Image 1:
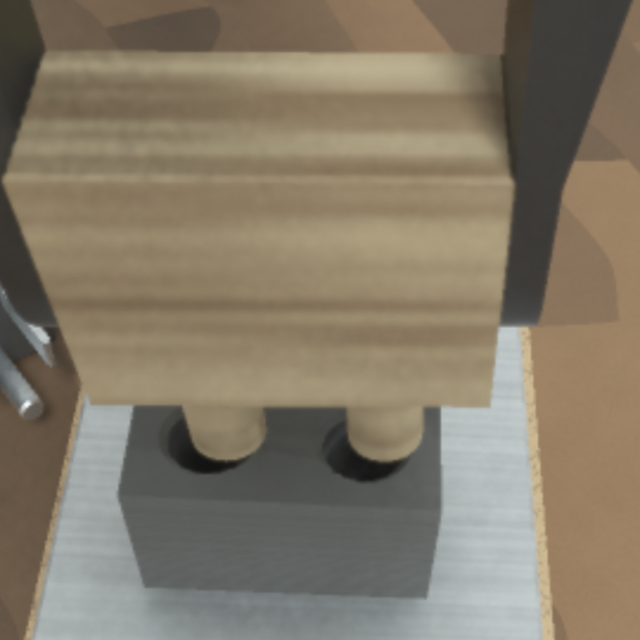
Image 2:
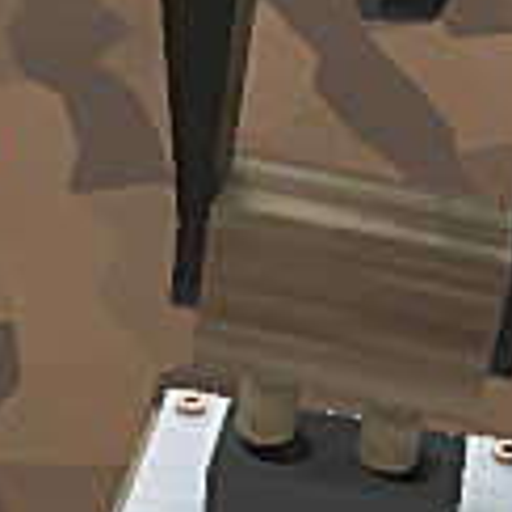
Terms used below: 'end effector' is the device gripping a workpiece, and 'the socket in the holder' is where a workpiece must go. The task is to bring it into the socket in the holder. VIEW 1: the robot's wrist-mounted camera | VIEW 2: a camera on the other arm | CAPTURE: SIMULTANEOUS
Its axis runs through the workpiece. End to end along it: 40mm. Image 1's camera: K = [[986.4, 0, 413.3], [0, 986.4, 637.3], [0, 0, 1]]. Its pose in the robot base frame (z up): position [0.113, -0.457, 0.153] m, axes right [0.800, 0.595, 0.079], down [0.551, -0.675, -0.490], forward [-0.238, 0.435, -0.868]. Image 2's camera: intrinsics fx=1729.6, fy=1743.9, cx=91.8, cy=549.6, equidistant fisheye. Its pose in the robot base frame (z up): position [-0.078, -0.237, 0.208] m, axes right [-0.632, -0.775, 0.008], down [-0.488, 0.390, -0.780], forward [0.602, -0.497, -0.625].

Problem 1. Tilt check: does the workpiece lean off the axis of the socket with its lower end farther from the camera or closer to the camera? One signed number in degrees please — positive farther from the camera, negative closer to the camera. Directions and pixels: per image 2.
1
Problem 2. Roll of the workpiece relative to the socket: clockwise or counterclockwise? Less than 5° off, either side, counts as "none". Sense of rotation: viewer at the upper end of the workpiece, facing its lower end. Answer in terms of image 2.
none
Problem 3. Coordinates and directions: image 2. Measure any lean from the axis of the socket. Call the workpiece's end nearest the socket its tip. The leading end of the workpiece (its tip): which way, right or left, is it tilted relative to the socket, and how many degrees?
Left, 4°
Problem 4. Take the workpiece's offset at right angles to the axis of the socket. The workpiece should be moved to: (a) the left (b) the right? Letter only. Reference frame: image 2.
b
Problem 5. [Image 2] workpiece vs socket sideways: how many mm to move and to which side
3 mm, right
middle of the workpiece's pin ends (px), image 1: (307, 435)
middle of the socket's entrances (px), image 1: (286, 440)
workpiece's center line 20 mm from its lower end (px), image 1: (290, 303)
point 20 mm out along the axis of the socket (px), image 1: (280, 311)
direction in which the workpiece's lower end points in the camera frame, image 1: [-0.01, 0.50, 0.87]
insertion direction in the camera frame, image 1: [-0.08, 0.49, 0.87]
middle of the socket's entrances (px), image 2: (340, 451)
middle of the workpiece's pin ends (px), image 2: (324, 443)
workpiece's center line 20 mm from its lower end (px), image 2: (346, 329)
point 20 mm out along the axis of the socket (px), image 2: (353, 336)
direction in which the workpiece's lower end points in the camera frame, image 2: [-0.08, 0.76, 0.64]
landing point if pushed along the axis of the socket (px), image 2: (324, 448)
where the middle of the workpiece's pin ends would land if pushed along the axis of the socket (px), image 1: (307, 440)
